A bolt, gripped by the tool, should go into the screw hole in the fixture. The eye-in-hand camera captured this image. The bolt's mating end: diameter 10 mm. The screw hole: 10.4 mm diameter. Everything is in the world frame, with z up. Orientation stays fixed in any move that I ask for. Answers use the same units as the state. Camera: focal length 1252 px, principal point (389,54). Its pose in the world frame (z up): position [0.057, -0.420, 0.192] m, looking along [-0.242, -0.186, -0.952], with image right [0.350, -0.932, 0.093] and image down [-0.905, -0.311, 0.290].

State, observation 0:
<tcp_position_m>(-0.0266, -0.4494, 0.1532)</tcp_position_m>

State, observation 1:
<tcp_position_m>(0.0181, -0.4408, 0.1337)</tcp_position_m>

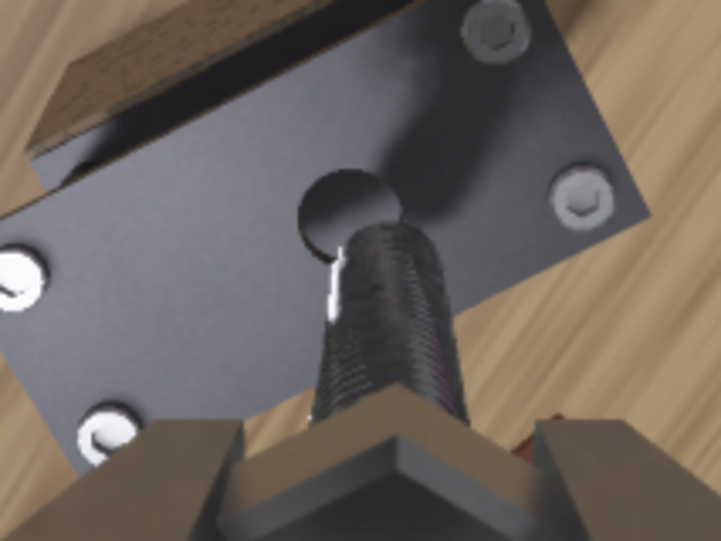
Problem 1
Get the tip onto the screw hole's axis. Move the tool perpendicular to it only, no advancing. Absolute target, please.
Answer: (0.0173, -0.4374, 0.1334)
